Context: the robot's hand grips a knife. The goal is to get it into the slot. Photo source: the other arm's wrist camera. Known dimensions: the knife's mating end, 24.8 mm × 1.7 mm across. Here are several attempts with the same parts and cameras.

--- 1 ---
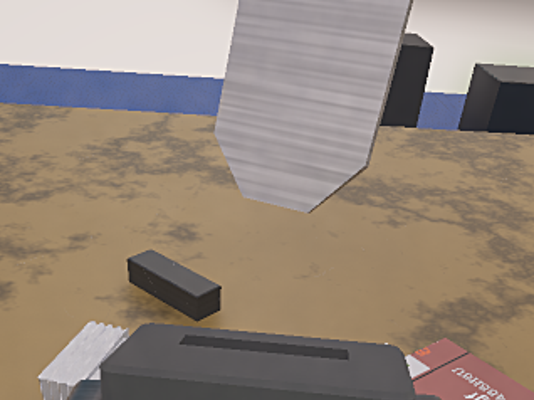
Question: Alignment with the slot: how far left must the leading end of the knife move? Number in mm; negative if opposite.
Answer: 0.4
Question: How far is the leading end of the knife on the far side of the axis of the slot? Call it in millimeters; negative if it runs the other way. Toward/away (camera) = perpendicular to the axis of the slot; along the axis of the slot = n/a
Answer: 0.5
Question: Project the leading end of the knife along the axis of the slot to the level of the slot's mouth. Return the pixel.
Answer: [266, 346]

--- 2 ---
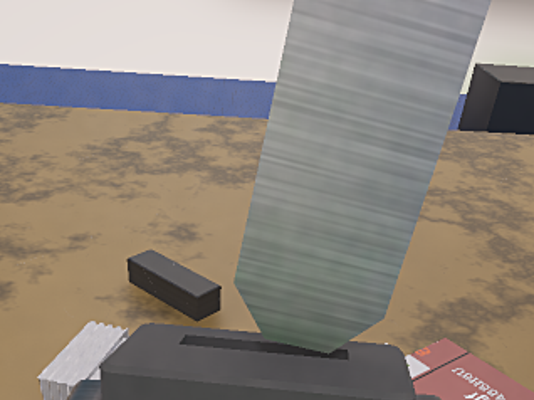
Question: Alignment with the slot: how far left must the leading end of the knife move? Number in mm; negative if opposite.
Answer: 5.4
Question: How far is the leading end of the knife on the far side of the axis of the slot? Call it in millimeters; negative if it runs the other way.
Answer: -1.2
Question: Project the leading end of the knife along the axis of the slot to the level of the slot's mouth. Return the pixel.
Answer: [296, 351]

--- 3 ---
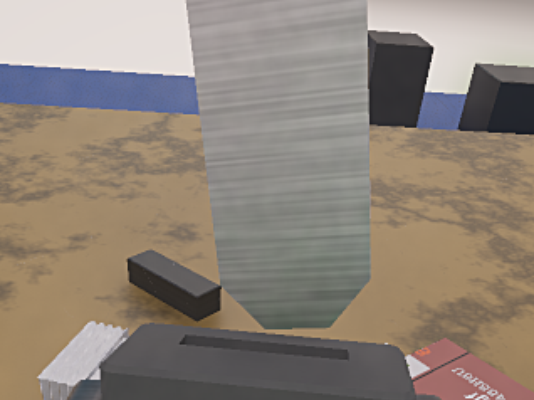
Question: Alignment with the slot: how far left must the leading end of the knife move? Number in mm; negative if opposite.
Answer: 5.4
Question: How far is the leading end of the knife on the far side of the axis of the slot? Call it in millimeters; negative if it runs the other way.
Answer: 2.1
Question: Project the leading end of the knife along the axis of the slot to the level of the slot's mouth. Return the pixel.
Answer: [295, 345]

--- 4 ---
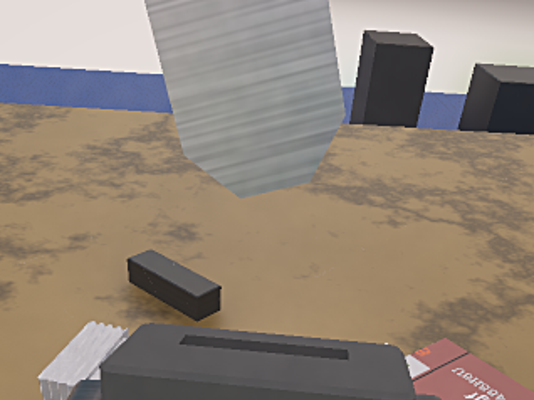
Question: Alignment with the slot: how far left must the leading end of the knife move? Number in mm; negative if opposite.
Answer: 0.2
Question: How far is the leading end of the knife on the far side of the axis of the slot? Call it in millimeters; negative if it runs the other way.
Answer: 3.4
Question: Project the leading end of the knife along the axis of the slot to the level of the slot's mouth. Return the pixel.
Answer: [265, 340]

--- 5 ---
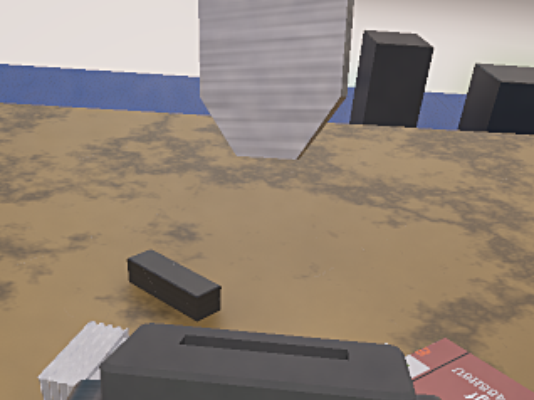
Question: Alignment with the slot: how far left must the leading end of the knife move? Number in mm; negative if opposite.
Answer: -1.3
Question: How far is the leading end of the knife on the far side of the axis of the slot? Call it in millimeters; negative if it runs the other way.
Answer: 1.4
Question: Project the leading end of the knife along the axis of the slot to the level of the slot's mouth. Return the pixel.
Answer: [256, 343]

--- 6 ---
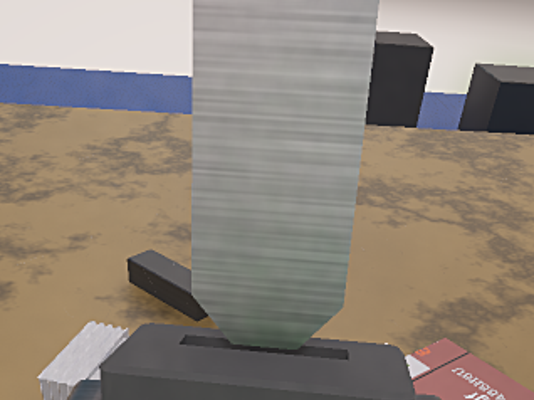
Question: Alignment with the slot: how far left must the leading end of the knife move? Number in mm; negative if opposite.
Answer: 0.0
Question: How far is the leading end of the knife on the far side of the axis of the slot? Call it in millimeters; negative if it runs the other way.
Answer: 0.0
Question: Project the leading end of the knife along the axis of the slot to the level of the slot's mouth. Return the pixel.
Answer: [264, 347]

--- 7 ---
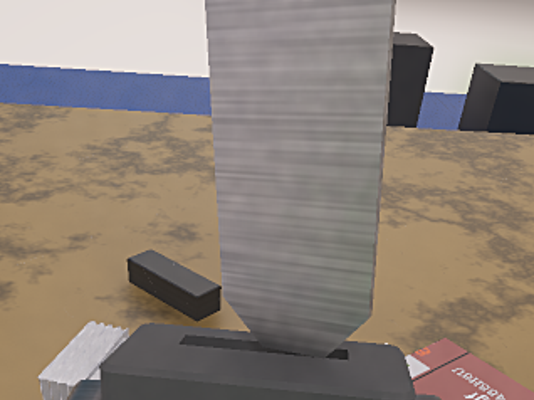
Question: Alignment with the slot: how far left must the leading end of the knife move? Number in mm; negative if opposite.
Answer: 4.9
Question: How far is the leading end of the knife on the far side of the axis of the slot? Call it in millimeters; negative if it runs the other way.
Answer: -3.1
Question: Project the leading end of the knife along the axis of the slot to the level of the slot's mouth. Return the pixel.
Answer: [293, 355]

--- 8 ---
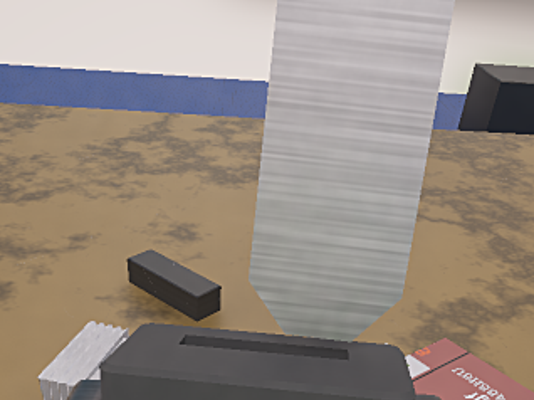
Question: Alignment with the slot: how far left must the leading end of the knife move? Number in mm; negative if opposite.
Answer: 8.8
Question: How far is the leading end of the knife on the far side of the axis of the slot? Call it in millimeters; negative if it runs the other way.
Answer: -0.5
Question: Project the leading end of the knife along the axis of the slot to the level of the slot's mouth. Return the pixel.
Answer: [316, 351]
